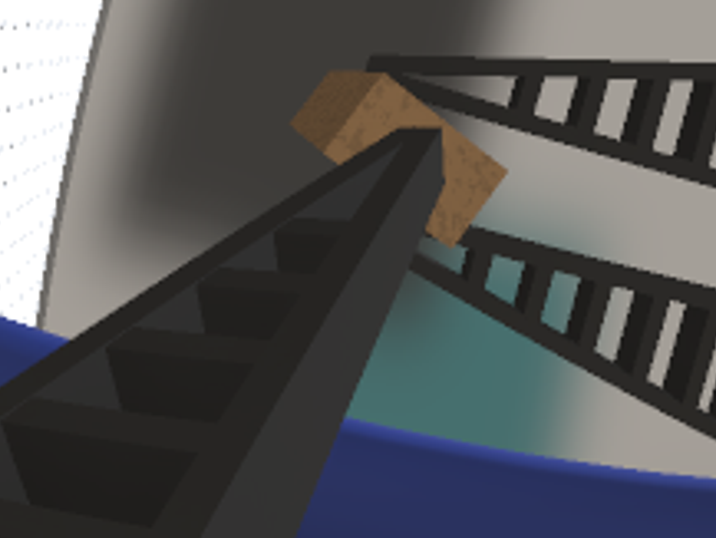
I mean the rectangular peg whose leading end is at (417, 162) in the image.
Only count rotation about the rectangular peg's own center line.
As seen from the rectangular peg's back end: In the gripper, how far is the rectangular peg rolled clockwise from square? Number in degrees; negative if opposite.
-21.2
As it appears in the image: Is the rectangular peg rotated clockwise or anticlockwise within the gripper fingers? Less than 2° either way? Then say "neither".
Clockwise
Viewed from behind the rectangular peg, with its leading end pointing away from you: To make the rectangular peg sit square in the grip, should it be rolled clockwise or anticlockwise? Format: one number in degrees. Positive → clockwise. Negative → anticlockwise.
+21.2
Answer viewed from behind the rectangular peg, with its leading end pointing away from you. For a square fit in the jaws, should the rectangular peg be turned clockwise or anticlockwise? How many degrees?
Clockwise, 21.2°
